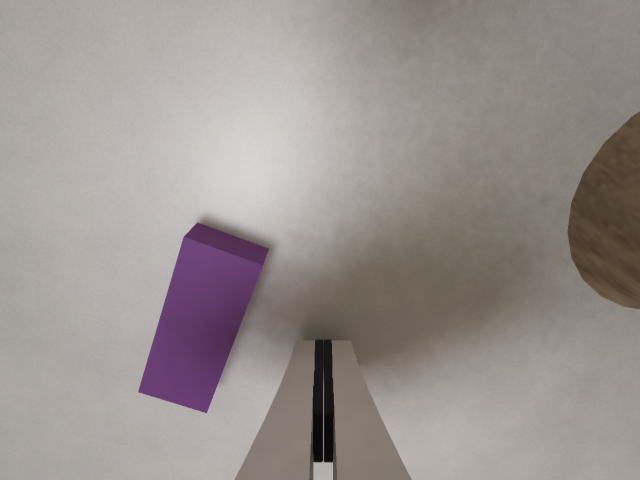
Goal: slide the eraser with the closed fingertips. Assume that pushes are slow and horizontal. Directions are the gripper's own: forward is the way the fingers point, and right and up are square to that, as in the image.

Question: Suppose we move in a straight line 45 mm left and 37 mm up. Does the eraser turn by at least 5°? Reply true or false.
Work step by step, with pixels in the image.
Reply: The push goes from [323, 360] to [167, 252].
In the image, it goes mostly left.
The center of mass is at [202, 321].
The push's line passes above the center of mass.
Pushing left, above the center of mass, turns it counterclockwise.
Answer: true

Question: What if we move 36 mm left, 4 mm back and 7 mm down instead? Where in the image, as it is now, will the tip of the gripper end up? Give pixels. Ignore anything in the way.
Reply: [211, 384]

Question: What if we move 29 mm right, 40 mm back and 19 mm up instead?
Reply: [460, 410]
